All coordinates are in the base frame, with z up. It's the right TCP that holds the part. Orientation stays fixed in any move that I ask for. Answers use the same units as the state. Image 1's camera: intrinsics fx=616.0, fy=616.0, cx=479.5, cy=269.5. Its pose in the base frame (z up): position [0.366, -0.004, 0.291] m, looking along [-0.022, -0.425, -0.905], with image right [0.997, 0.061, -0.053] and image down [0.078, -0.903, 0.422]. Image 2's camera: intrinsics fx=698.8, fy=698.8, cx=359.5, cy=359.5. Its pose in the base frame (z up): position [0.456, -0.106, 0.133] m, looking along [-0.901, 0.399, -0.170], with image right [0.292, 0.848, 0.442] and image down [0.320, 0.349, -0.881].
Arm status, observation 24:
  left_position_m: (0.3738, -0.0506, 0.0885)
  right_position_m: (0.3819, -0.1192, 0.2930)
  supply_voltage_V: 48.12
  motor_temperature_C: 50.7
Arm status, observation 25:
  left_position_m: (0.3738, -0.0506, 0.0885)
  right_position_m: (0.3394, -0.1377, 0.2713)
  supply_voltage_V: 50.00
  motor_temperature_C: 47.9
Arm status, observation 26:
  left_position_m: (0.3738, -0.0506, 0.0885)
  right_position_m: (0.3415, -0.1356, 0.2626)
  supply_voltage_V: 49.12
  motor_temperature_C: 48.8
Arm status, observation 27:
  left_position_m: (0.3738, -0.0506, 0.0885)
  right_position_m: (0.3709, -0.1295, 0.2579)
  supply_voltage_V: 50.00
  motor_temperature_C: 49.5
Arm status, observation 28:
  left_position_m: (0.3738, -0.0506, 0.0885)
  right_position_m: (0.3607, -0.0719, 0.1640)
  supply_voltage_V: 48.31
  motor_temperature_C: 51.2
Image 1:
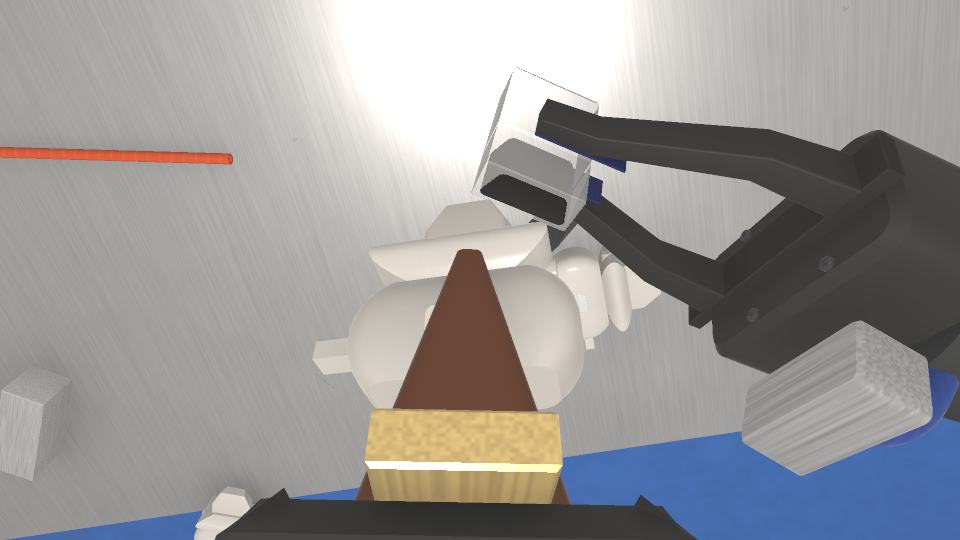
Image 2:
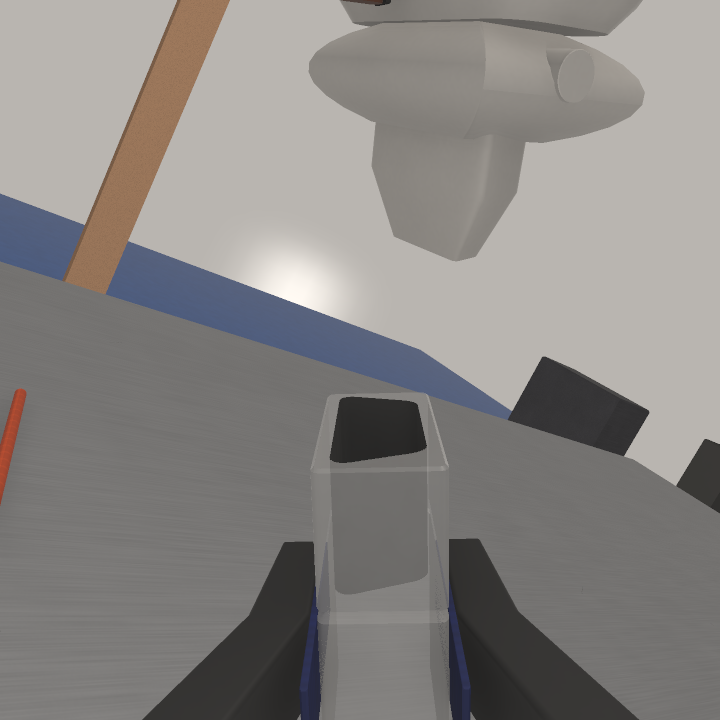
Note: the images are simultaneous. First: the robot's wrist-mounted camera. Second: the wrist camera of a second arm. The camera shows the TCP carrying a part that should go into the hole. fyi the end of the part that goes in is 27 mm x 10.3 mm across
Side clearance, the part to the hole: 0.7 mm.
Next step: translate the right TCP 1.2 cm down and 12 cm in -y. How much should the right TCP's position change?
(0.0000, -0.1200, -0.0120)
